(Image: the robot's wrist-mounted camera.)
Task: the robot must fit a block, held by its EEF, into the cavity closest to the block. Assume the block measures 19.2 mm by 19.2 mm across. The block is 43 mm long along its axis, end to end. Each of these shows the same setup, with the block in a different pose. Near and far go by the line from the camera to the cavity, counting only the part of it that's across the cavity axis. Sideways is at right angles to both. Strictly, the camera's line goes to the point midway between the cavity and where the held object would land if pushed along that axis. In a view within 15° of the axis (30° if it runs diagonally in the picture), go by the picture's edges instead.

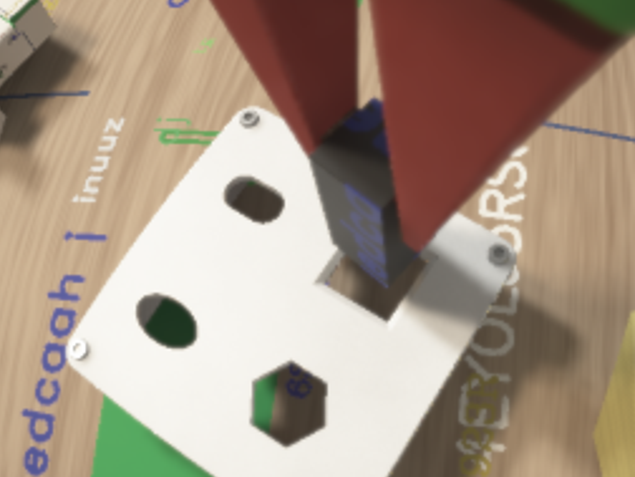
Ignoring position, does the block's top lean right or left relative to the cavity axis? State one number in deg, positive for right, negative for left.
0

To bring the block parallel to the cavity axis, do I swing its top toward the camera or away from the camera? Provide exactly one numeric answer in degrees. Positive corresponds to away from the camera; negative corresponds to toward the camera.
0

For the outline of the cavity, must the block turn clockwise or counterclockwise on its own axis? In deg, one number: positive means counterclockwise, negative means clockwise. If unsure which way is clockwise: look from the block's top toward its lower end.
8

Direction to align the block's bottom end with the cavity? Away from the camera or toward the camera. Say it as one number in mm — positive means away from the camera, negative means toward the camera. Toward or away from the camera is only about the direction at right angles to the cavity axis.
-4.5

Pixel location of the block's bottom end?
(384, 239)

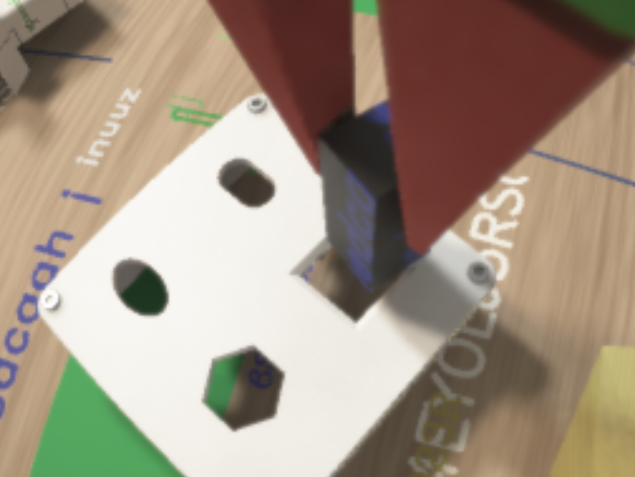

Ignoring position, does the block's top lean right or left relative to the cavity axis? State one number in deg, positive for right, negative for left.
2

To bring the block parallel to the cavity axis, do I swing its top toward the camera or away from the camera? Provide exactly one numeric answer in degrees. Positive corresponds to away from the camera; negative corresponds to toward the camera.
-1

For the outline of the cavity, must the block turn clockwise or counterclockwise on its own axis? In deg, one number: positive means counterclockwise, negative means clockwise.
11

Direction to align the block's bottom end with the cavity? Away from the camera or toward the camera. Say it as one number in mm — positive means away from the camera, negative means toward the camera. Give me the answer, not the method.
-2.7

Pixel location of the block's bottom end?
(378, 245)

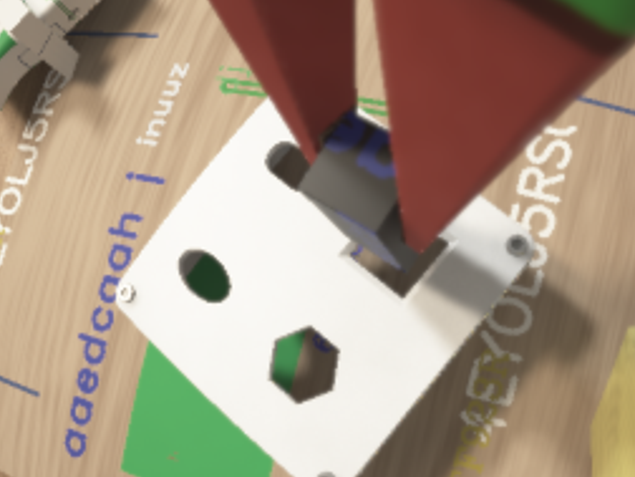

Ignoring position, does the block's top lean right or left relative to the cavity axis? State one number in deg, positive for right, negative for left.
-1

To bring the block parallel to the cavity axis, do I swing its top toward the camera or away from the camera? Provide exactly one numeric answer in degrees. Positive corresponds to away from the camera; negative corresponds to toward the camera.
2

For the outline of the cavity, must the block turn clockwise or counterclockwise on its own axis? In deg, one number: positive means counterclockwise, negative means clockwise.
-7

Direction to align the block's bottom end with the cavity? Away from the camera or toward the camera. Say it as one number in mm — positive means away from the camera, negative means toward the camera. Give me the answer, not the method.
-1.2

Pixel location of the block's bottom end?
(396, 224)

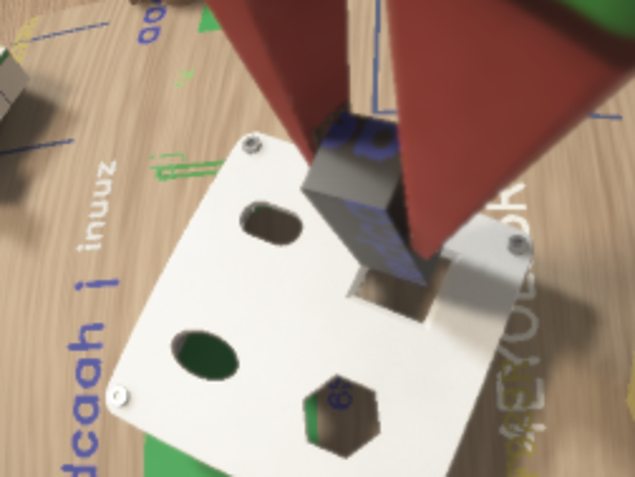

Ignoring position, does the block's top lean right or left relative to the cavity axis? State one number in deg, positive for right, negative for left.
-12

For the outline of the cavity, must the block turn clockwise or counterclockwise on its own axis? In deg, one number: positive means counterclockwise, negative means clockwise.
-1

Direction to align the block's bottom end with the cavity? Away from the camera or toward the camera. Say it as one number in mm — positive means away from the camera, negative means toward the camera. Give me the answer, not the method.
-3.4

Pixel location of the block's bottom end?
(407, 242)

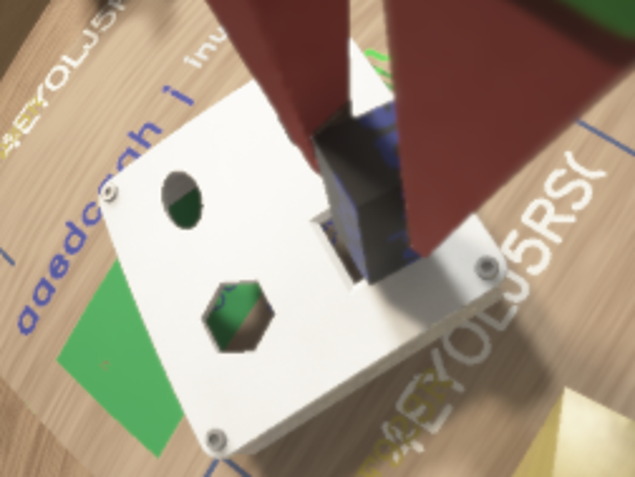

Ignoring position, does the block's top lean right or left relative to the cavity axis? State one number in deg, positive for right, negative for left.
9

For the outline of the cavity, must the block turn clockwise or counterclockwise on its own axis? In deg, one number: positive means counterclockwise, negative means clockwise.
0

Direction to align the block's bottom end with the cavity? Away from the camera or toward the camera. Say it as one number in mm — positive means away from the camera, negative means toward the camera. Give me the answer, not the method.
5.9

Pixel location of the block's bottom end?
(384, 239)

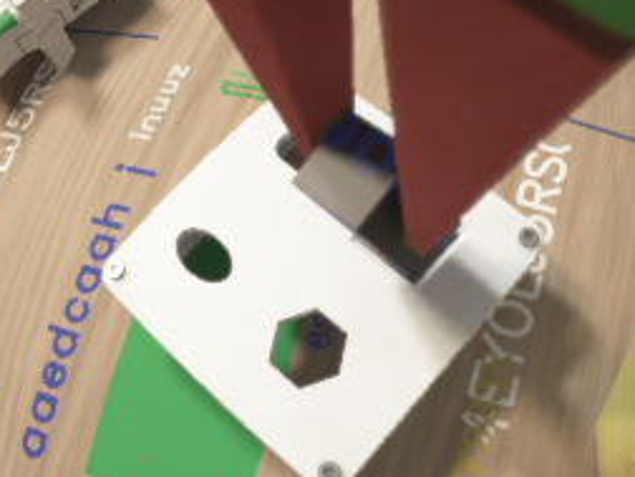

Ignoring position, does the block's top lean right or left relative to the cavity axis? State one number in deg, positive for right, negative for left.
-16

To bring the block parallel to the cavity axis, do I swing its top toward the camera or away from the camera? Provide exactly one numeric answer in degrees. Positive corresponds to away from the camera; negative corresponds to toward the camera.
6

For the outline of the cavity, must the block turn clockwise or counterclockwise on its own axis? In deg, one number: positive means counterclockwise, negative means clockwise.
0

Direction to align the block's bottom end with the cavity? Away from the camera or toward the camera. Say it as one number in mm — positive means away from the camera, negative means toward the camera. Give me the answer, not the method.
5.6

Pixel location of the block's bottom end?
(411, 232)

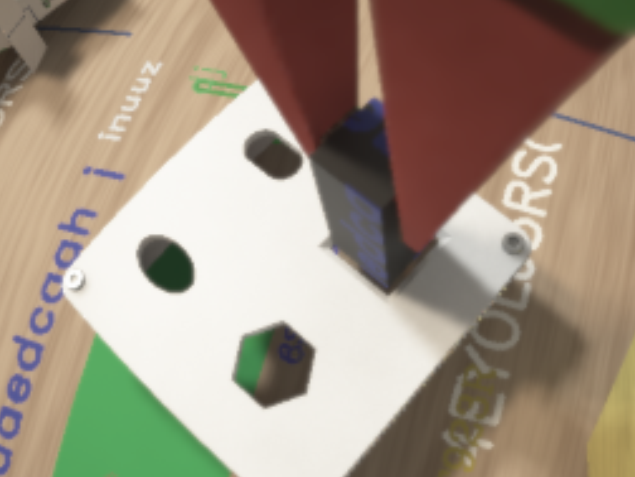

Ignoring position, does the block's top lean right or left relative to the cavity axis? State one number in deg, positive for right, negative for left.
0

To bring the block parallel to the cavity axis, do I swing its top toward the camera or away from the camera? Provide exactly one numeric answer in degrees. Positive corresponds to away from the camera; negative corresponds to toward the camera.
0

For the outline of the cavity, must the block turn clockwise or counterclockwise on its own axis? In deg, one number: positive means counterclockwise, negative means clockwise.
0

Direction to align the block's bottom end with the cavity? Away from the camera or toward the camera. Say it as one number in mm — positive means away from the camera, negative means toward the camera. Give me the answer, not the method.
0.0

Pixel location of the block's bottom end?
(384, 239)

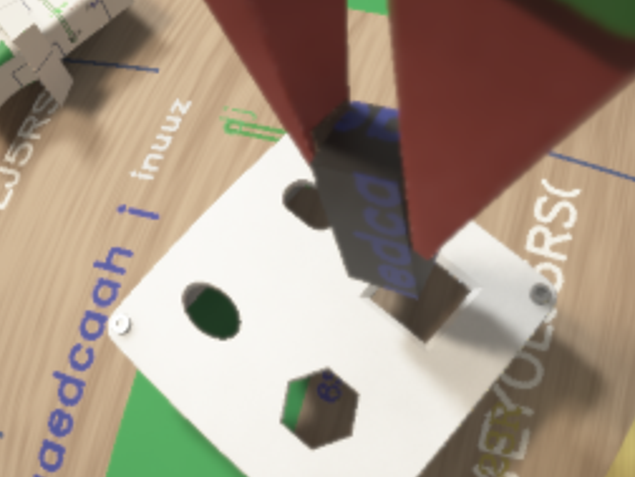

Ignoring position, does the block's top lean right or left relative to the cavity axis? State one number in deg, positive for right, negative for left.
-6

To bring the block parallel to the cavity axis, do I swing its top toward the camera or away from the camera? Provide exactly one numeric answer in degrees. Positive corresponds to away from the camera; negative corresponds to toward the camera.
-11

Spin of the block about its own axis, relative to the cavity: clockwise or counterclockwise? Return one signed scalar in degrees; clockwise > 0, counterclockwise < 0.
-18

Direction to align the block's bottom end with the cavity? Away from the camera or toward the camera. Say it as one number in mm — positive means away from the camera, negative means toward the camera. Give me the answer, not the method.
-3.2

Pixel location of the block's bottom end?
(397, 257)
